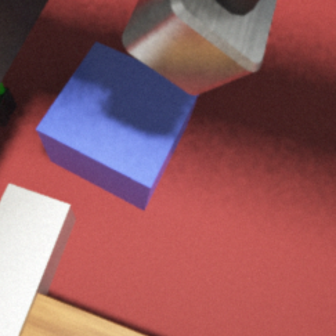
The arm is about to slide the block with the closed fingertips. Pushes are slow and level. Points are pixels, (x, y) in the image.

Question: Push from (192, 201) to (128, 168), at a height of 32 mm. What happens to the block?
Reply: It slides, and turns clockwise by about 25° (seen from above).
